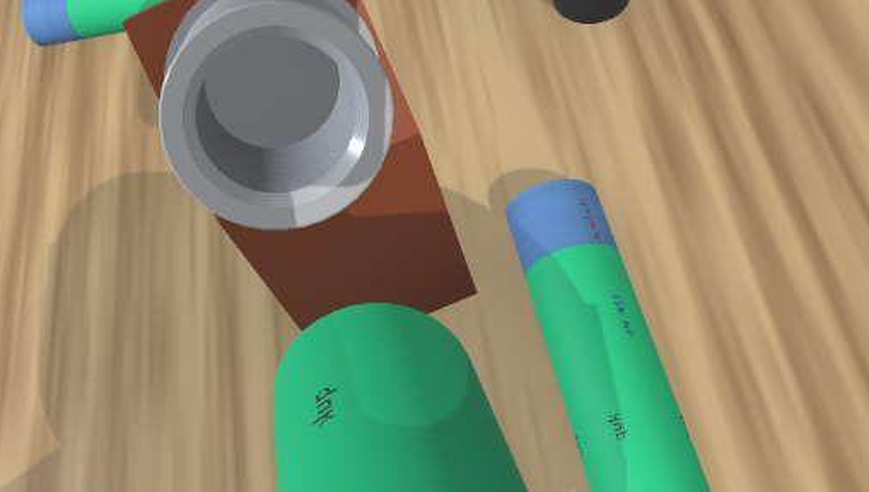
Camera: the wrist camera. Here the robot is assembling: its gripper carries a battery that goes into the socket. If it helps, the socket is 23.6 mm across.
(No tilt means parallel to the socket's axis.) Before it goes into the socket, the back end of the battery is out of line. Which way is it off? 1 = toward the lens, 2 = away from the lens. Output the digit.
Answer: 2
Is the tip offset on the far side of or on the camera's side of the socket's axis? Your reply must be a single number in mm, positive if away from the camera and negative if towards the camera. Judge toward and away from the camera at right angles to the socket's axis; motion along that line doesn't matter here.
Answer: 21
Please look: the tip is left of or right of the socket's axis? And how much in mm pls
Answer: Right, 6 mm
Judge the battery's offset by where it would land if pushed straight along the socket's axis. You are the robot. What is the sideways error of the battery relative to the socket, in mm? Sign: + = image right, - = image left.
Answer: +6 mm
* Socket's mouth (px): x=275, y=118
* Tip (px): x=374, y=394
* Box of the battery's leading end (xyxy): [273, 301, 475, 482]
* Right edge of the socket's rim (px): x=355, y=103
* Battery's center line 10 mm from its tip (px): x=388, y=453
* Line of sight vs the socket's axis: 12 deg
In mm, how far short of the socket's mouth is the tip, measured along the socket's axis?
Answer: Hard to tell from nearly end-on: probably 39 to 54 mm. A look from the side would settle it.
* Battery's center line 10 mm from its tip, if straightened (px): x=387, y=447
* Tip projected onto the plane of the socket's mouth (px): x=338, y=247
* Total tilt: 4 deg
